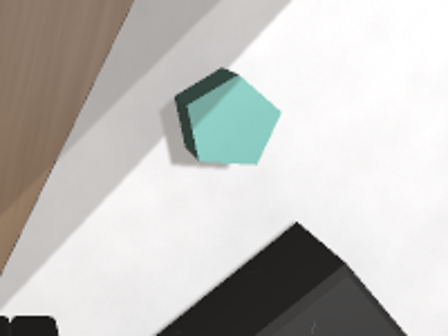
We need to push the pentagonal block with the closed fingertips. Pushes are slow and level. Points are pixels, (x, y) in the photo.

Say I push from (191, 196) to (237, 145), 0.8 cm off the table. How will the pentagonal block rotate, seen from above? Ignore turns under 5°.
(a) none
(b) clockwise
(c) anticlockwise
c
